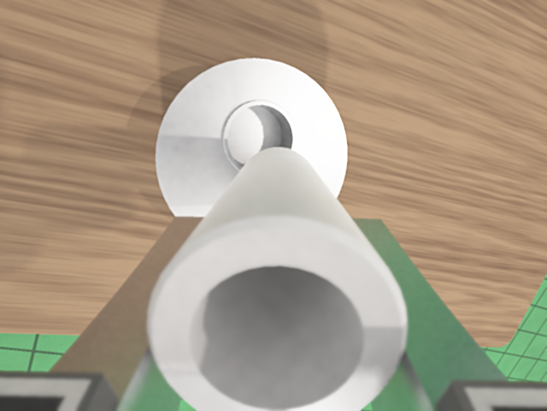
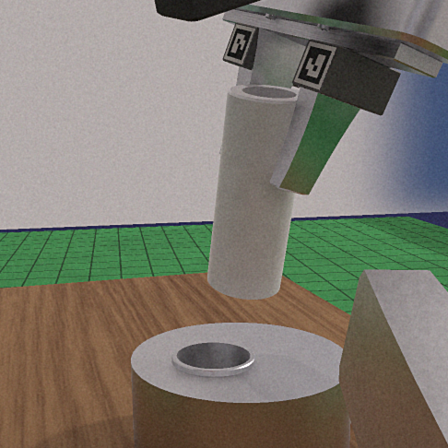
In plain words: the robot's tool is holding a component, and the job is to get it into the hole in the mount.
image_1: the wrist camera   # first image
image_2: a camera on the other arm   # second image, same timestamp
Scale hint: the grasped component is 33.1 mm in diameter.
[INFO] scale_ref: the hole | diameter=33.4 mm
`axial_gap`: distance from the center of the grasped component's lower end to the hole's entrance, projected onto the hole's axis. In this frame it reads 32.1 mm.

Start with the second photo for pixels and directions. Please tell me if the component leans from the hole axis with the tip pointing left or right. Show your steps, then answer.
Tip at x=243, y=281
50 mm back along its center line: x=257, y=177
If it were straight, that would be at x=242, y=171
The difference has a component of 13.6 px right
At about 2.33 px/mm, that's 13.6 / 2.33 = 5.8 mm
Its tail end leans asin(5.8 / 50) = 7° that way, so its tip points left
So: left
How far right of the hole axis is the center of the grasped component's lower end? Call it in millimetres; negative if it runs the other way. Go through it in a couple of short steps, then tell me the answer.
Tip at x=243, y=281, hole at x=213, y=354
Gap along the axis ≈ 32.1 mm
Pushed straight in, it lands at x=243, y=348
Its miss has a component of 30.5 px right
Scale that way ≈ 2.19 px/mm
Offset = 30.5 / 2.19 = 13.9 mm
So: 13.9
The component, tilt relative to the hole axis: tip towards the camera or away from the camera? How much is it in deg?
away, 13°
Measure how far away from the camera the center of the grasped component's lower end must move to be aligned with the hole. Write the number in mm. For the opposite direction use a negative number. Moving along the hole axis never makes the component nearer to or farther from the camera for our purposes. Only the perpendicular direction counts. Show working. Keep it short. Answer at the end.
The second photo: tip at x=243, y=281, hole at x=213, y=354
The first photo: tip at x=278, y=188, hole at x=261, y=140
Let g be the gap along the axis, d the offset away from the second photo's camera, and s the offset to the right in the second photo
s ≈ 13.9 mm
In the second photo it looks 33.1 mm out along the axis: 0.94 g + 0.35 d - 0.01 s = 33.1
In the first photo it looks 13.7 mm out along the axis: 0.22 g + 0.97 d - 0.14 s = 13.7
Solving: g = 32.1 mm, d = 8.9 mm
So: -8.9
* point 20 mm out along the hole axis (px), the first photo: x=270, y=144
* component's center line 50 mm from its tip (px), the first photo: x=277, y=234
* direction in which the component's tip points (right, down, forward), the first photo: [0.02, -0.28, 0.96]
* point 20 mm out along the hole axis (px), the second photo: x=212, y=312
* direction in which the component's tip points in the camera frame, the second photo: [-0.06, 0.91, 0.41]
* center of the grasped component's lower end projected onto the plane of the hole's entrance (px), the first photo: x=262, y=172
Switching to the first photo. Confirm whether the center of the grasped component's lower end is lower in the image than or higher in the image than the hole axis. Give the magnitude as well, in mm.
lower, 16.5 mm
